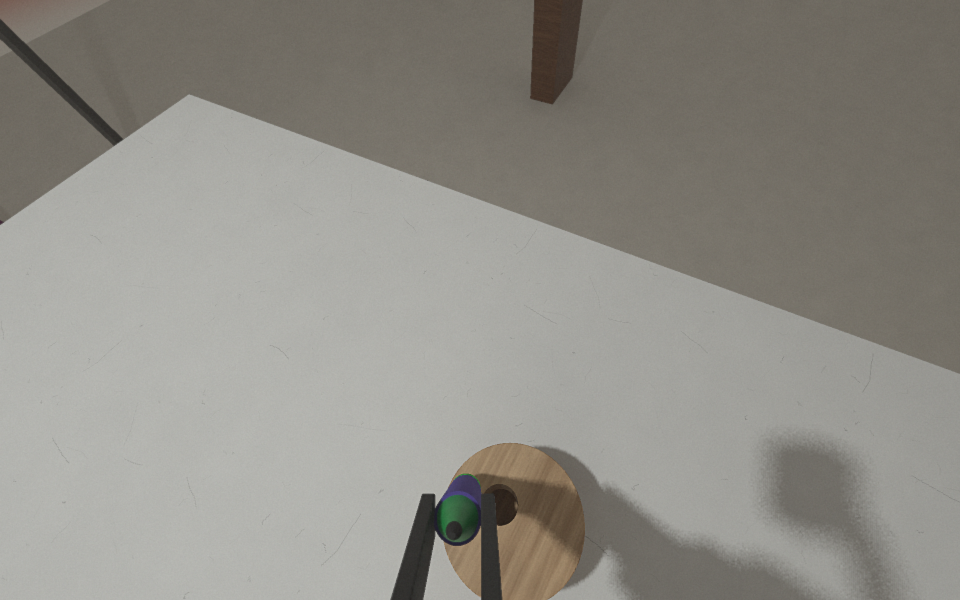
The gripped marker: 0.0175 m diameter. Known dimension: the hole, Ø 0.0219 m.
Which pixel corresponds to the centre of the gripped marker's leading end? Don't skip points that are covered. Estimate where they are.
(465, 490)
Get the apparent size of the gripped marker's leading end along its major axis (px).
30
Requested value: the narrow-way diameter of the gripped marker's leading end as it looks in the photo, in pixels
27
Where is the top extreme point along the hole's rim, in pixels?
(499, 483)
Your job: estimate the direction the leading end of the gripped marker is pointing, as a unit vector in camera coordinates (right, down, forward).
[0.00, 0.35, 0.94]
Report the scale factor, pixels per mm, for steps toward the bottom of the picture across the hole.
1.9
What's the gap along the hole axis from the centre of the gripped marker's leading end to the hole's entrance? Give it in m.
Hard to tell when looking along the axis: about 0.0000 to 0.0220 m. A look from the side would help.
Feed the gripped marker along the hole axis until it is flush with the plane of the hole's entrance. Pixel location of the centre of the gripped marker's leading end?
(468, 491)
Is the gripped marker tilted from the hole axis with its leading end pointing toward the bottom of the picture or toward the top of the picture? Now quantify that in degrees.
10 degrees up
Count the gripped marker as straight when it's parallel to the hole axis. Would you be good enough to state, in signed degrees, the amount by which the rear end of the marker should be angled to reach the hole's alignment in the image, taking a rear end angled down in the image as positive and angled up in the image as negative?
-10°
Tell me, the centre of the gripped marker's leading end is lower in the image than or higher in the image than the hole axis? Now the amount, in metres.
0.0068 m higher
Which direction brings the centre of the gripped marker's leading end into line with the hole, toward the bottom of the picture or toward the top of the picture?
Down
